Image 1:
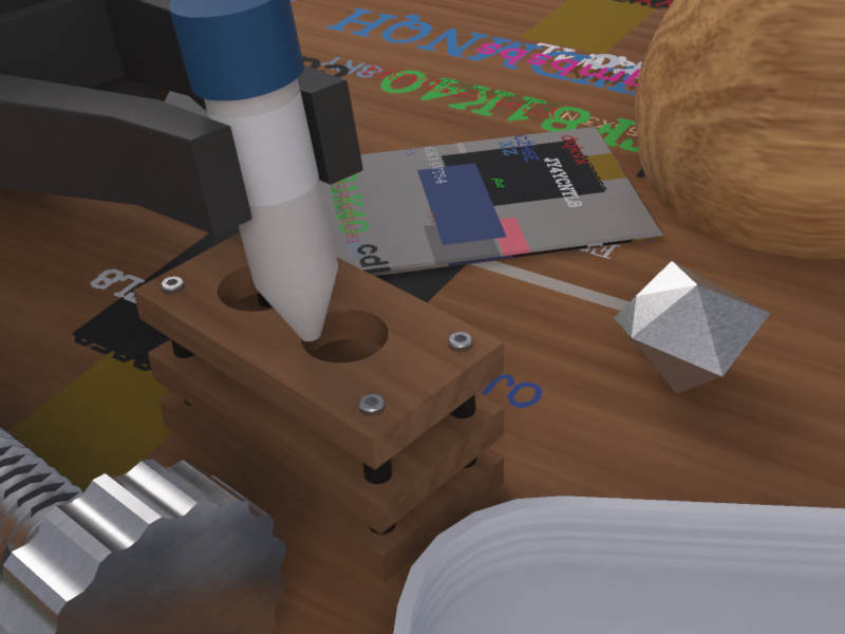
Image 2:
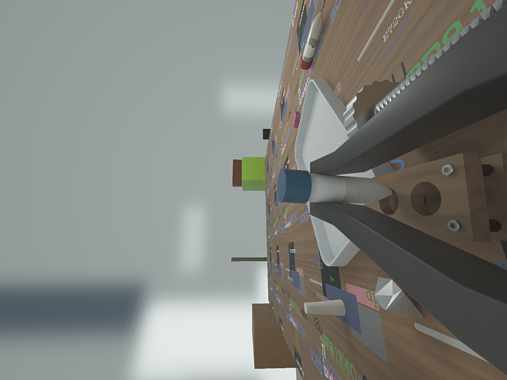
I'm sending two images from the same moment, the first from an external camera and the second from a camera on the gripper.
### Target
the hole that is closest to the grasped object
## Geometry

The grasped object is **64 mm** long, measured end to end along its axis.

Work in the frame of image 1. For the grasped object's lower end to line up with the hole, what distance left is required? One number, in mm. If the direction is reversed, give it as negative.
-6.1
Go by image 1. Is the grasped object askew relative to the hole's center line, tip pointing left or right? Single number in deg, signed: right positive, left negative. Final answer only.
6
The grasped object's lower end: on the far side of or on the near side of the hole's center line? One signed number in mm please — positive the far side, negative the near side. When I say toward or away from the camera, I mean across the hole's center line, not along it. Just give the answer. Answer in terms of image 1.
-0.5
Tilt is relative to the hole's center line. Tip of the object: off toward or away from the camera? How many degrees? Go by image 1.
Toward, 3°
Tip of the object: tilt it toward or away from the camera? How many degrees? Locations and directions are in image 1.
Away, 3°
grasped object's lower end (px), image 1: (310, 335)
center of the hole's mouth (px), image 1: (344, 335)
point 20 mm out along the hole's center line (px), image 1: (335, 243)
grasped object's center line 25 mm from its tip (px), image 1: (281, 216)
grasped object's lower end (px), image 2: (389, 192)
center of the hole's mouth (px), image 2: (387, 201)
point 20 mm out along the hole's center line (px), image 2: (354, 201)
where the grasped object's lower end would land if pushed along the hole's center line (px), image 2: (391, 192)
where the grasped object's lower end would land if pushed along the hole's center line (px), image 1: (311, 340)
